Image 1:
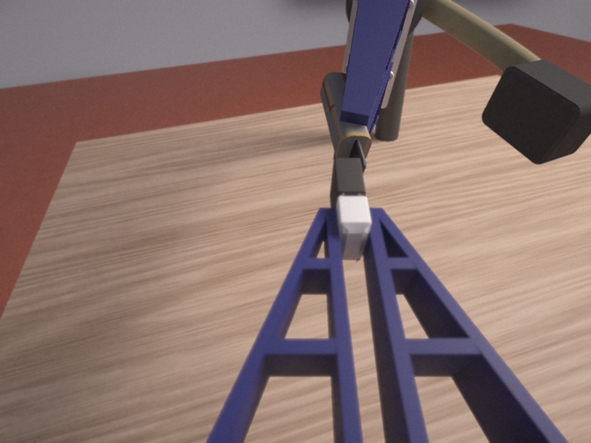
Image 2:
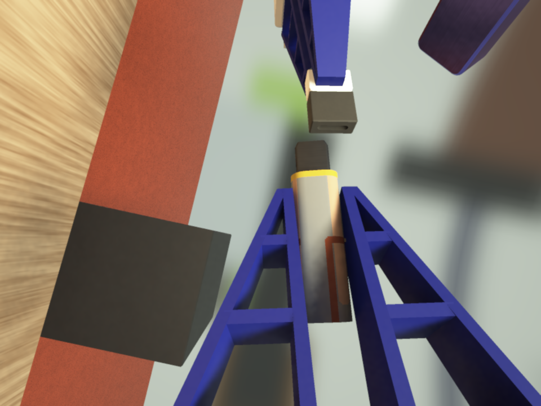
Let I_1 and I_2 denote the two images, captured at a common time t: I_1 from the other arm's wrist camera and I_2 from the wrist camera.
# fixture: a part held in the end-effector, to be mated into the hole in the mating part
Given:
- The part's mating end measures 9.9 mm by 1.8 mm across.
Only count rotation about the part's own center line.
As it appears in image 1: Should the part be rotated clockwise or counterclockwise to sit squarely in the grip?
Counterclockwise

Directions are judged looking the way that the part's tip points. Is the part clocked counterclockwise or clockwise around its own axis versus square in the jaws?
Counterclockwise

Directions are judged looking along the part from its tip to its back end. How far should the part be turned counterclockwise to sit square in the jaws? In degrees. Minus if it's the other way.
+5.7
